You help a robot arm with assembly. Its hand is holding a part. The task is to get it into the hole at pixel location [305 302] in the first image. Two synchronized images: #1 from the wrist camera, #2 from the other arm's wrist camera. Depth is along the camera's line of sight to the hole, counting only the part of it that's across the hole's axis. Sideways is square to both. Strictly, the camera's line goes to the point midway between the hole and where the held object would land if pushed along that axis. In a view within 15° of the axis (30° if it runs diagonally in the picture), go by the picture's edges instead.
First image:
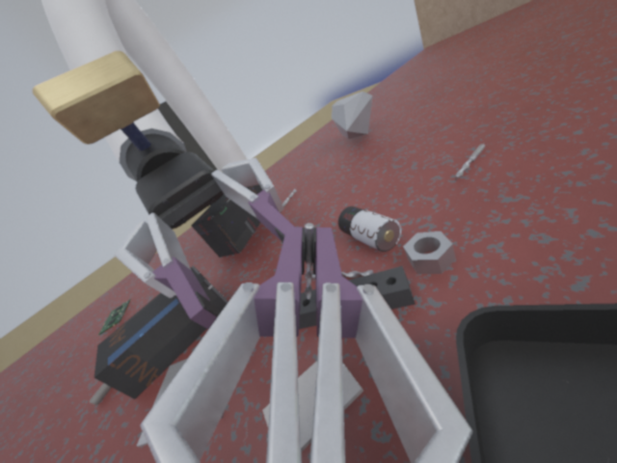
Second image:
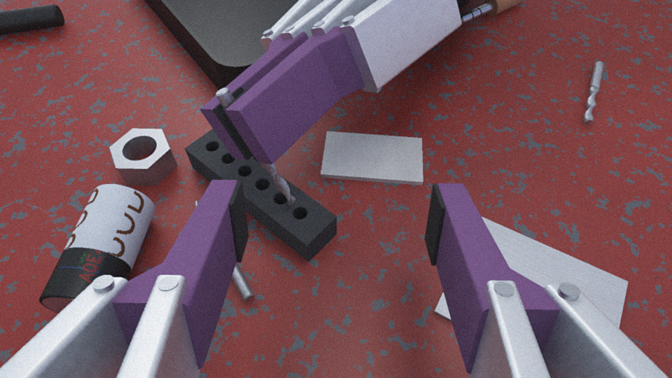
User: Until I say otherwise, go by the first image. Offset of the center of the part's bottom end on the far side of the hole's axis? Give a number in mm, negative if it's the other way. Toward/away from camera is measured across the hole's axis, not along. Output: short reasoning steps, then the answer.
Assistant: The first image: bottom at [308, 296], hole at [305, 302]
The second image: bottom at [291, 202], hole at [300, 212]
Let g be the gap along the axis, d the offset away from the first image's camera, and s the offset to the right in the first image
s ≈ 3.6 mm
In the first image it looks 2.0 mm out along the axis: 0.74 g + 0.67 d - 0.01 s = 2.0
In the second image it looks 5.0 mm out along the axis: 0.55 g - 0.8 d + 0.24 s = 5.0
Solving: g = 4.6 mm, d = -2.0 mm
Answer: -2.0

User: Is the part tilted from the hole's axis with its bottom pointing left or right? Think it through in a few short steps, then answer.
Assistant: Bottom at [308, 296]
50 mm back along its center line: [309, 233]
If it were straight, that would be at [269, 242]
The difference has a component of 36.6 px right
At about 1.75 px/mm, that's 36.6 / 1.75 = 20.9 mm
Its back end leans asin(20.9 / 50) = 25° that way, so its bottom points left
Answer: left
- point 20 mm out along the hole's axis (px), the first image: [291, 283]
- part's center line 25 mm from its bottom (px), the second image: [263, 157]
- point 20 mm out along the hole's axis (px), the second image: [296, 185]
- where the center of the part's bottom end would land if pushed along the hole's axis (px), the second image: [292, 207]
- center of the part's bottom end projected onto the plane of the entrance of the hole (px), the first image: [311, 300]

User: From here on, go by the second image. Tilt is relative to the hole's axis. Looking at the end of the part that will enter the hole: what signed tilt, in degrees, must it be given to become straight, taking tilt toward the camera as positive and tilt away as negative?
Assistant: -19°

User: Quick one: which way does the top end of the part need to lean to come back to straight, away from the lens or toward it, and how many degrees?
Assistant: Toward the lens, 19°
